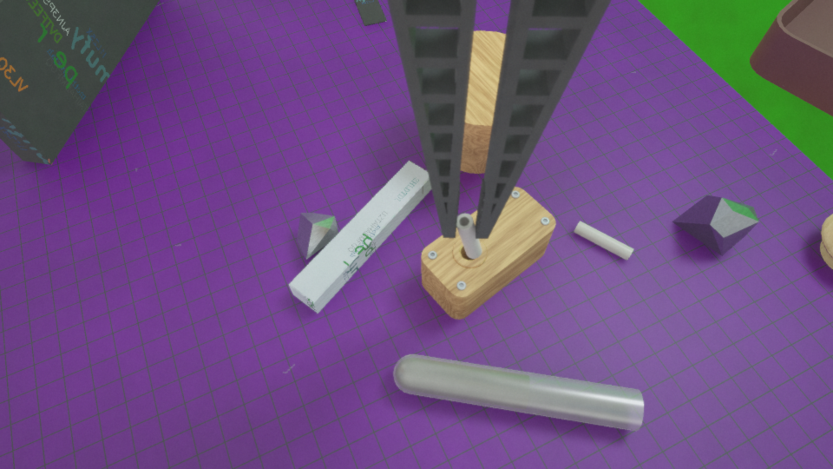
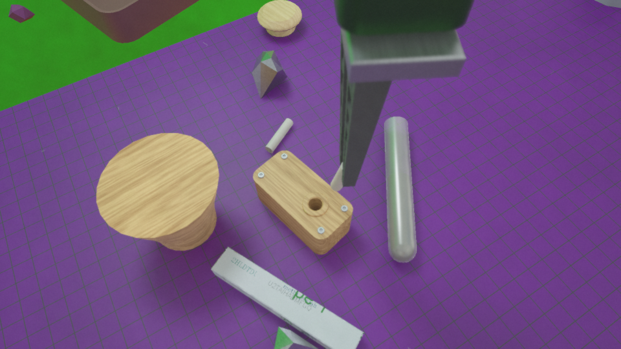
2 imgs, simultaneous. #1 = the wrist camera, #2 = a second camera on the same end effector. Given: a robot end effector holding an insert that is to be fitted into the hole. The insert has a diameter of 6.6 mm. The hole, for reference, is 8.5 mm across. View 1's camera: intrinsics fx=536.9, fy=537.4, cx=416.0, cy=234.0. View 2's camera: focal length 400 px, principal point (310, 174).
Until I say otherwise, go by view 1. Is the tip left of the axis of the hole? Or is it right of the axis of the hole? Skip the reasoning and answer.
right
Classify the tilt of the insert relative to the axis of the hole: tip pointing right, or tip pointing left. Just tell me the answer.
right
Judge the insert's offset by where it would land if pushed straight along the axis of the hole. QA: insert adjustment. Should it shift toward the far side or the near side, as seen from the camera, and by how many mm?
Far side, 11.5 mm
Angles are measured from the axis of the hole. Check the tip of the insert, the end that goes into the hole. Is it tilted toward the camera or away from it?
Away from it
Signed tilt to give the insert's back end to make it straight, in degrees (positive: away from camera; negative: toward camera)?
+9°
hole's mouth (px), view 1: (469, 251)
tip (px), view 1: (474, 251)
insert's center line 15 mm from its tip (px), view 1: (469, 237)
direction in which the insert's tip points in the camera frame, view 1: [0.22, 0.39, 0.89]
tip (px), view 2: (336, 185)
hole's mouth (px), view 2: (315, 203)
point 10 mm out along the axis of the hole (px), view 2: (315, 196)
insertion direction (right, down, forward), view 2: [0.01, 0.51, 0.86]
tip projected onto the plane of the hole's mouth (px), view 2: (334, 202)
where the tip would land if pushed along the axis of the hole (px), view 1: (470, 274)
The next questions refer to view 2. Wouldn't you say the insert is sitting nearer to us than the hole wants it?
No
